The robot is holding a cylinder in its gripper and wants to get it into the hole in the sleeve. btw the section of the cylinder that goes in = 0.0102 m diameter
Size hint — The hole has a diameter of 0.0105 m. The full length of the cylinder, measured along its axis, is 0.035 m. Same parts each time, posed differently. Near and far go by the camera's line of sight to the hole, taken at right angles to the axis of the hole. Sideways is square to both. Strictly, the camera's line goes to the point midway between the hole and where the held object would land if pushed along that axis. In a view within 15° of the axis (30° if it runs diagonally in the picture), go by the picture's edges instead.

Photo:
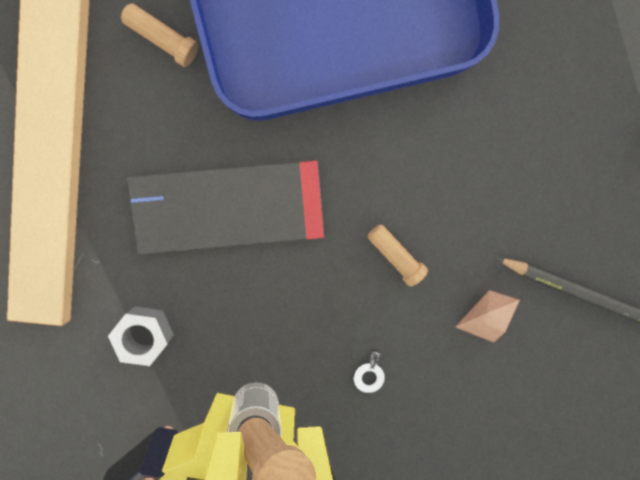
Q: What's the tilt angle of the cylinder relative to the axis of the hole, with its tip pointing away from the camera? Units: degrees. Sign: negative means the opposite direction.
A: +5
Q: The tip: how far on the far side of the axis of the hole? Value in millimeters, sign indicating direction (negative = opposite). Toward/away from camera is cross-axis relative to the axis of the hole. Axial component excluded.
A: +0.1

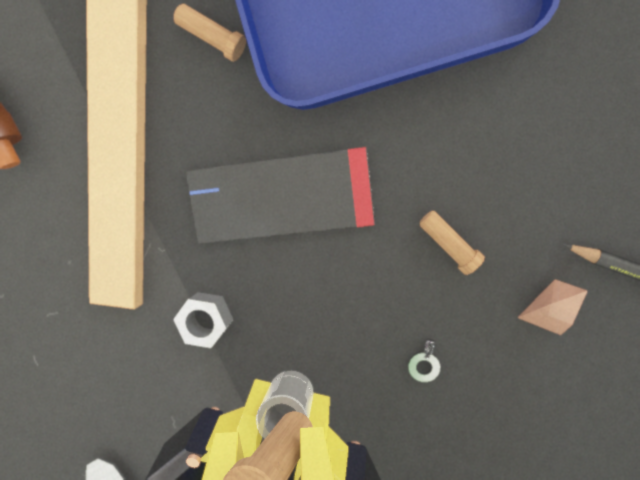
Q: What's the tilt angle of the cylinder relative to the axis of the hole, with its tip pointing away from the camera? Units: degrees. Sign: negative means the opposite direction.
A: -4
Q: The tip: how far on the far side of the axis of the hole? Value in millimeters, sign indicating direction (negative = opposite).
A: -1.4

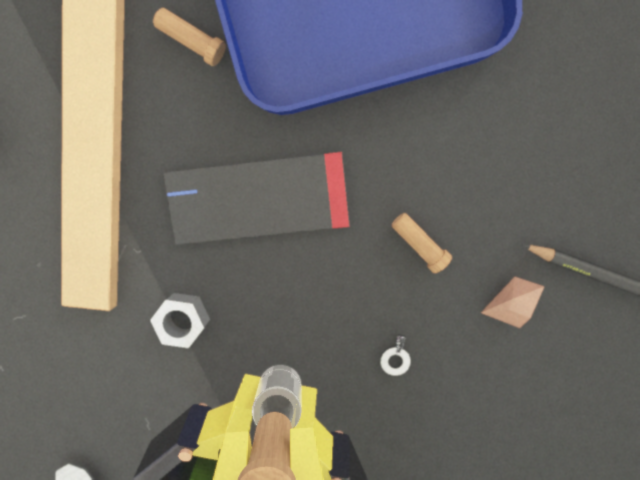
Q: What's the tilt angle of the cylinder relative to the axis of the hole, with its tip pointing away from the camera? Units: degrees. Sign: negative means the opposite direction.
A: 0
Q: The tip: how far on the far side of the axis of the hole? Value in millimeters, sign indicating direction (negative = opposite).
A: 0.0

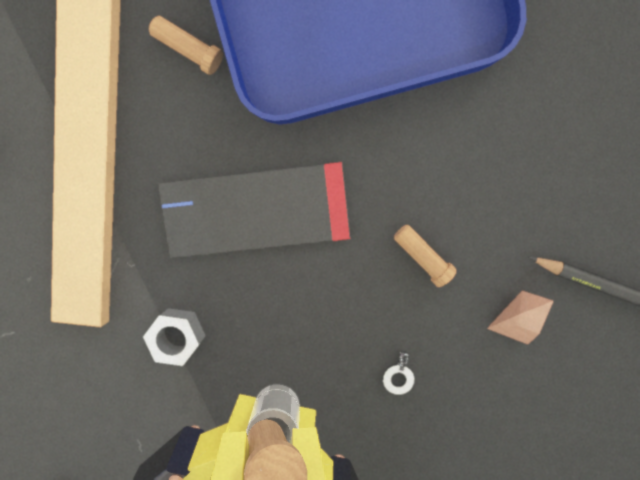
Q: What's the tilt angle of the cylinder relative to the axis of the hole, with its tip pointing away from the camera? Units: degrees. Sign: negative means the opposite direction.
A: +10
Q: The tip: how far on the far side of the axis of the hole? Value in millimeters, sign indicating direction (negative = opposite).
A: -0.2

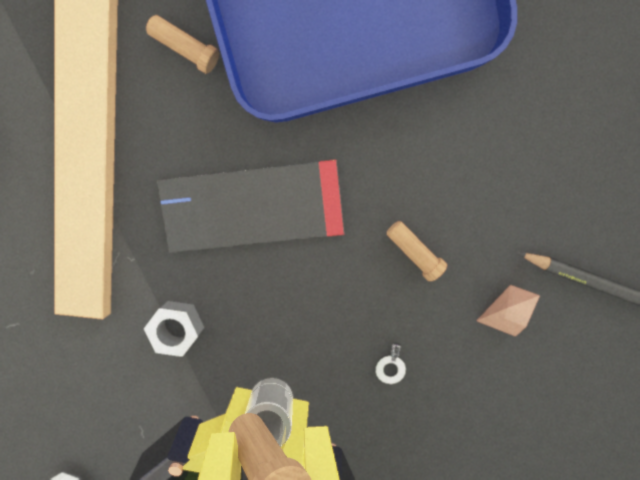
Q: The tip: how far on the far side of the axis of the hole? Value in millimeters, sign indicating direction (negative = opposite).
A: -3.3

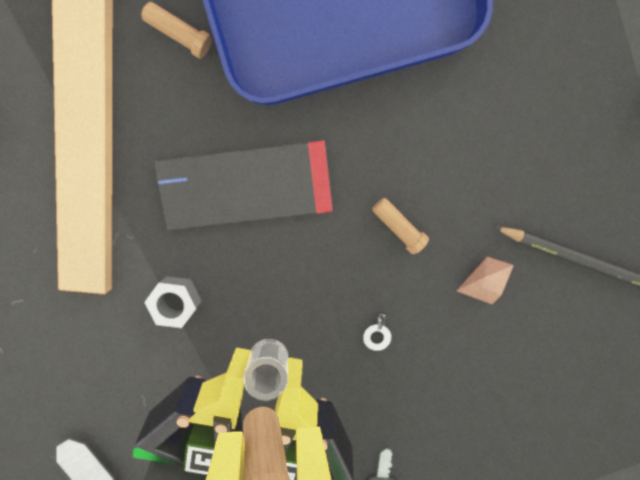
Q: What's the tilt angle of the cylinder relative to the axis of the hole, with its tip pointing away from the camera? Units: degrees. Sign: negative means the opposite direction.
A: -7
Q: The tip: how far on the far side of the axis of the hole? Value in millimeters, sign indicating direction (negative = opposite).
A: +2.0

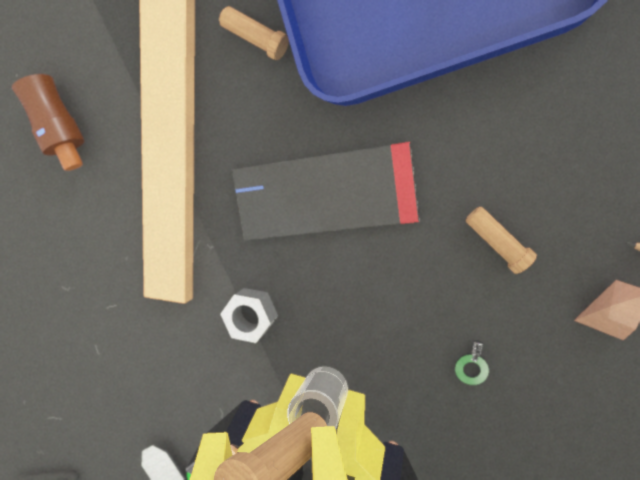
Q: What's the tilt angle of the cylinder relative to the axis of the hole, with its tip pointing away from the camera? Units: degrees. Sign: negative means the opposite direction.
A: -8
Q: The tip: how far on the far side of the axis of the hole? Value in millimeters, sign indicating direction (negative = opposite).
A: +0.8
